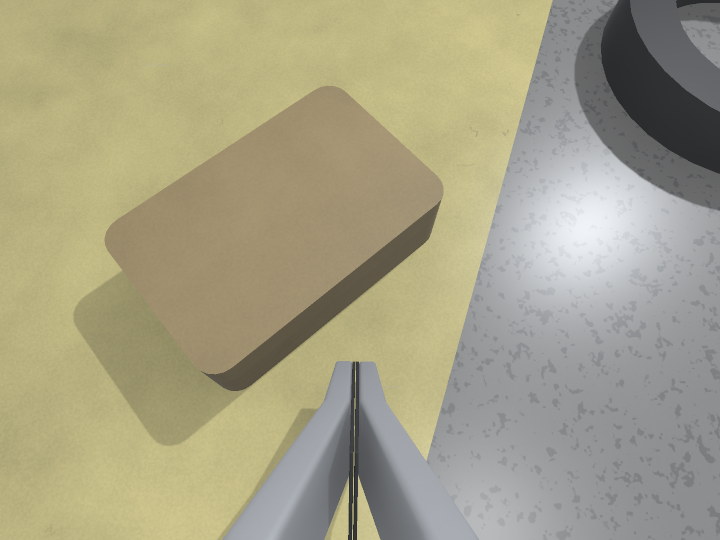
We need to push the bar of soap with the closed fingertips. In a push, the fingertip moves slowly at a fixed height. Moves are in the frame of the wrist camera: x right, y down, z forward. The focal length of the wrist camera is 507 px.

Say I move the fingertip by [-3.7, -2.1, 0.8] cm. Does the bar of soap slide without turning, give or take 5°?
No

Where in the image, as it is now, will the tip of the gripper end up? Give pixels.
[231, 319]

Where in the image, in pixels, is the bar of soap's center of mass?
[284, 232]

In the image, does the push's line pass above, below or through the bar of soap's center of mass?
Below it
